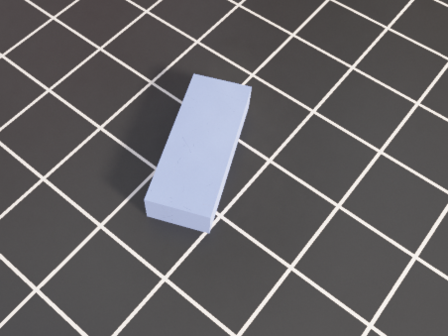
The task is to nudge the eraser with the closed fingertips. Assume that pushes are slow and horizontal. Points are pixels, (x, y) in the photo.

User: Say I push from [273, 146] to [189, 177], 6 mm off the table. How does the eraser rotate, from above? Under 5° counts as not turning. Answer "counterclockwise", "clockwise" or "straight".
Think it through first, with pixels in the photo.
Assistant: In the photo, it goes mostly left.
The center of mass is at [201, 149].
The push's line passes below the center of mass.
Pushing left, below the center of mass, turns it clockwise.
Answer: clockwise
